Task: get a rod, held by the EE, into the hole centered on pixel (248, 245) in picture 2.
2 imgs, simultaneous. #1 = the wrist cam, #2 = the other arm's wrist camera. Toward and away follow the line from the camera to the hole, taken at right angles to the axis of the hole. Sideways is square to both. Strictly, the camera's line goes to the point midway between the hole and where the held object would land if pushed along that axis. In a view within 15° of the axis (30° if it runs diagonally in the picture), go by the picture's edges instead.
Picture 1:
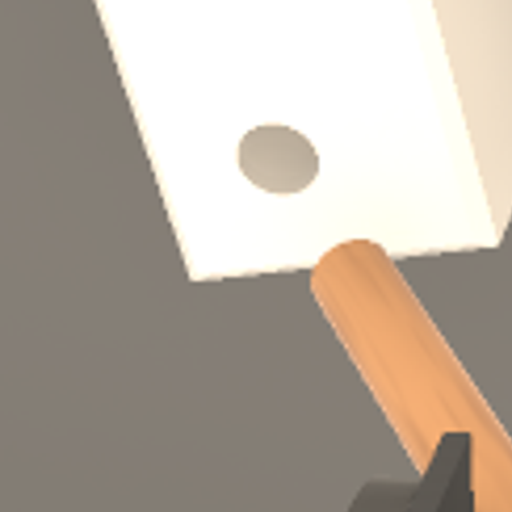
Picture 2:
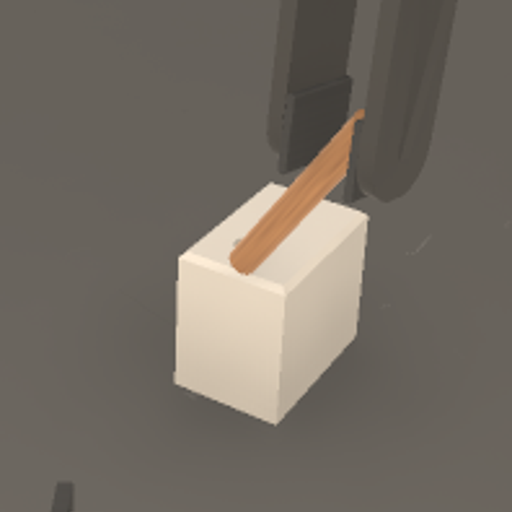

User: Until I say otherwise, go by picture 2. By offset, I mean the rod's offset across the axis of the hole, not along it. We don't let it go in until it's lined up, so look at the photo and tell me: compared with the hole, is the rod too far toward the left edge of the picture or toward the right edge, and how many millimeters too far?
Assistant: Toward the left edge, 1 mm
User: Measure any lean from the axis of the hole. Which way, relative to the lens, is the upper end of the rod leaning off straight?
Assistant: Toward the lens
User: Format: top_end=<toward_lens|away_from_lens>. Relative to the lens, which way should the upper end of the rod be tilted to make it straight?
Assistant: top_end=away_from_lens
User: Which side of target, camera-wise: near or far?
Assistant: Near.
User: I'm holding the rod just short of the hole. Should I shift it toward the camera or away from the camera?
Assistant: I should shift it away from the camera.
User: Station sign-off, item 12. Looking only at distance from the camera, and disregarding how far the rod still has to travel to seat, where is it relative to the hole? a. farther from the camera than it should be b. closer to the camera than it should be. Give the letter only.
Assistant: b
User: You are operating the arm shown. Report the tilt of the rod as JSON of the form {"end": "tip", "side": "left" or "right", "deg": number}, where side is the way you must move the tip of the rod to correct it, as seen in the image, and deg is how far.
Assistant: {"end": "tip", "side": "right", "deg": 25}
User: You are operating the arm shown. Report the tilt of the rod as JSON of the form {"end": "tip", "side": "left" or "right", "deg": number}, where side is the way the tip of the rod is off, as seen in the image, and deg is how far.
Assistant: {"end": "tip", "side": "left", "deg": 25}
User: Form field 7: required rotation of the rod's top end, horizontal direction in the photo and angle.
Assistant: Left, 25°
